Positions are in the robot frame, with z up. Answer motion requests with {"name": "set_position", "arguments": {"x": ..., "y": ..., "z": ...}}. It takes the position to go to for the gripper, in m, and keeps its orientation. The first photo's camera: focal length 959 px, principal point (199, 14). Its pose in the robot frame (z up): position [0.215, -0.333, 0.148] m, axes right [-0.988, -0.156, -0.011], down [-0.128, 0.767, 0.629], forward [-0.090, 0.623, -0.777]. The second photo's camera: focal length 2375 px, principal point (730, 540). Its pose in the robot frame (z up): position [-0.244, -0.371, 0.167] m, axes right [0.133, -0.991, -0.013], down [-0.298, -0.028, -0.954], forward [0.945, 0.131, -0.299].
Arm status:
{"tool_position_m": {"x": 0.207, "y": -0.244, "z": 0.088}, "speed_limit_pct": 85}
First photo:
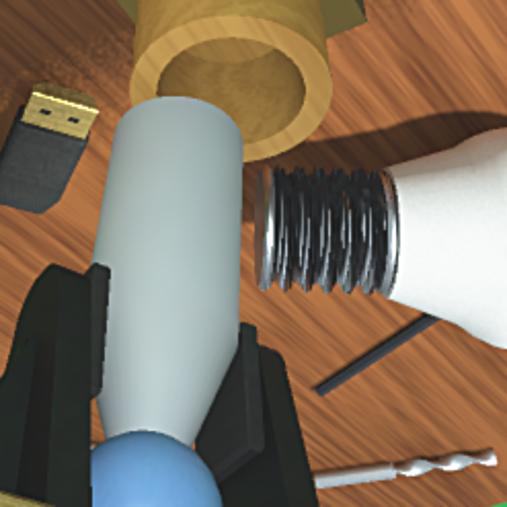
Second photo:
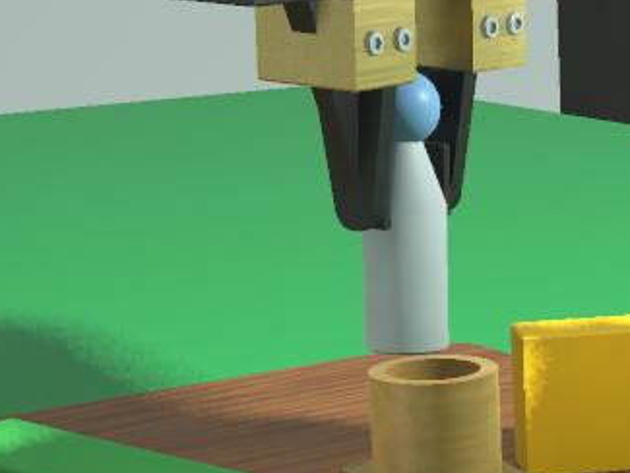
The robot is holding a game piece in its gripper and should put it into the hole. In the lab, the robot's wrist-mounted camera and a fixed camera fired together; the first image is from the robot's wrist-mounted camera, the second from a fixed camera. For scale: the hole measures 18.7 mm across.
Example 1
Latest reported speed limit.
85%
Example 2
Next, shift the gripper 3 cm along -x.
{"name": "set_position", "arguments": {"x": 0.177, "y": -0.244, "z": 0.088}}
